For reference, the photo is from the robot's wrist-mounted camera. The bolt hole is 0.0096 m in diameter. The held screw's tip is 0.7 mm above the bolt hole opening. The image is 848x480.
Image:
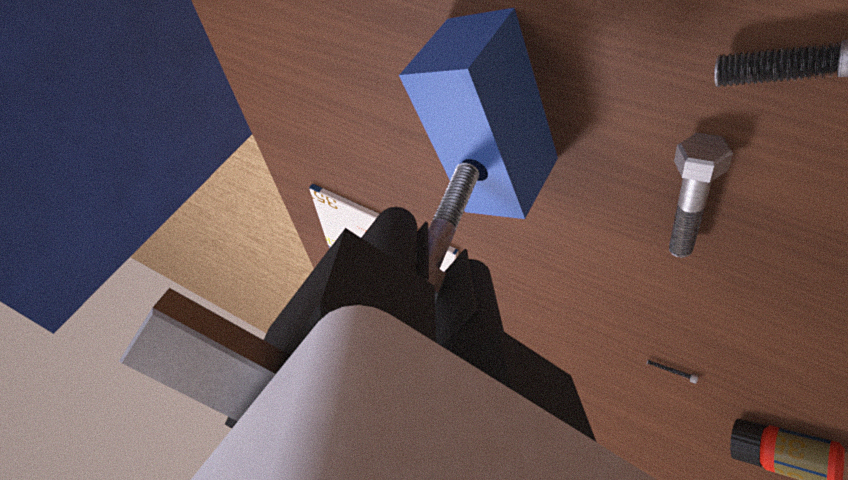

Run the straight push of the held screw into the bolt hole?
No. Swing the held screw's back end 7° left and 4° away from the camera, pivoting on its tip. Move the held screw 1.6 mm right and 1.5 mm toward the camera. Then slide it straight in.
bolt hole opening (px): (474, 170)
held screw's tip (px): (467, 171)
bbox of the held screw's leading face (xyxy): [456, 162, 479, 179]
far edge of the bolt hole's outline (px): (469, 177)
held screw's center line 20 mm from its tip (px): (447, 217)
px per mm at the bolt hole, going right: 3.1
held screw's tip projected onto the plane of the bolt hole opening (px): (468, 169)
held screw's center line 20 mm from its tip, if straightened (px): (438, 215)
